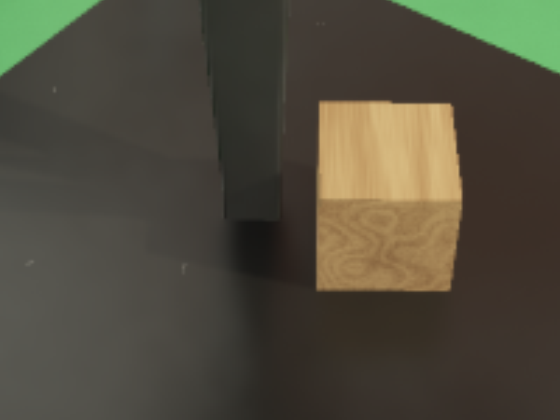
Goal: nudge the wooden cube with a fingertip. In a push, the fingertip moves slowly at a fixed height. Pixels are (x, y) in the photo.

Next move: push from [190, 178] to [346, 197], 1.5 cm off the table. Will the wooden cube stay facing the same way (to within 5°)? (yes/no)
yes

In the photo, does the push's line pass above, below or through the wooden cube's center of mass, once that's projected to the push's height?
Through it

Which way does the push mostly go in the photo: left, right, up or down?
right
